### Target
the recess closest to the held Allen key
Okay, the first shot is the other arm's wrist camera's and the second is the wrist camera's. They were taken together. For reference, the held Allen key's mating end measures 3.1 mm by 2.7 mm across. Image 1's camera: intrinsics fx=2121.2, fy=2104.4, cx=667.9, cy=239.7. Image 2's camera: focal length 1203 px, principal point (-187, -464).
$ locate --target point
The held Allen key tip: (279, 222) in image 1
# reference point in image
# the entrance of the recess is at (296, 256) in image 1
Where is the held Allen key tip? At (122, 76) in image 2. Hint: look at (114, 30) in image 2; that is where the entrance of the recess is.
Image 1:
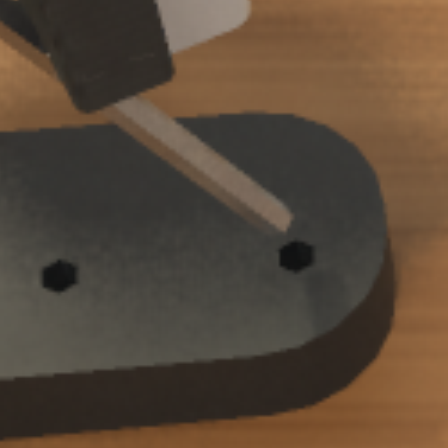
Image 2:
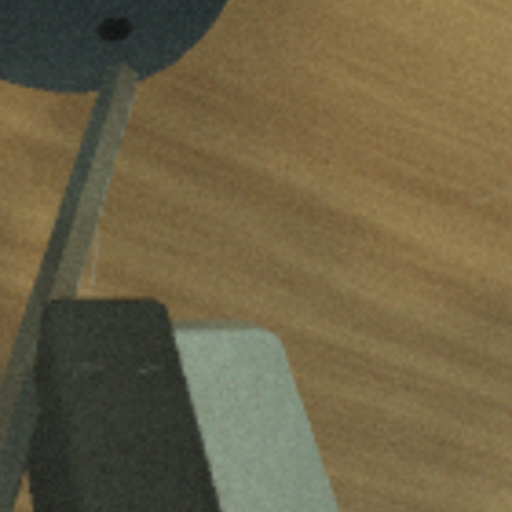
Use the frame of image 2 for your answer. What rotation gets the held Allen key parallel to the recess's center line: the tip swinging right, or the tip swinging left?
Left
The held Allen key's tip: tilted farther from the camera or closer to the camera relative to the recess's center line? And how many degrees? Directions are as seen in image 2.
20° farther
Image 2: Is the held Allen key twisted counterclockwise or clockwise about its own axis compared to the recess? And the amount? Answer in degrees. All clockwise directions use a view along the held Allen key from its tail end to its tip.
23° counterclockwise
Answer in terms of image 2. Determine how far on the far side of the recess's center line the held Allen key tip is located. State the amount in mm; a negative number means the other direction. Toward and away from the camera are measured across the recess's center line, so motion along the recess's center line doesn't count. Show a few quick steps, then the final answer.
Image 2: tip at (122, 76), recess at (114, 30)
Image 1: tip at (279, 222), recess at (296, 256)
Let g be the gap along the axis, d the offset away from image 2's camera, and s the offset to the right in image 2
s ≈ -0.5 mm
In image 2 it looks 3.7 mm out along the axis: 0.78 g + 0.63 d = 3.7
In image 1 it looks 3.2 mm out along the axis: 0.54 g - 0.71 d + 0.44 s = 3.2
Solving: g = 5.3 mm, d = -0.7 mm
Final answer: -0.7
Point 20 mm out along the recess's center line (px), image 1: (267, 126)
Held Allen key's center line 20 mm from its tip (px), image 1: (132, 112)
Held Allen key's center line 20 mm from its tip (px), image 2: (68, 246)
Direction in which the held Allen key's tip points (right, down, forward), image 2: [0.42, -0.24, 0.88]
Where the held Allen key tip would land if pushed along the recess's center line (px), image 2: (107, 26)
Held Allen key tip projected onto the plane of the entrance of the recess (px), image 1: (286, 255)
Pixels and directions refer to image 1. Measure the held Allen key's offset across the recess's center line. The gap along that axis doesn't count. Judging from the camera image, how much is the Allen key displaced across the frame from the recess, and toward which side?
0.8 mm toward the left
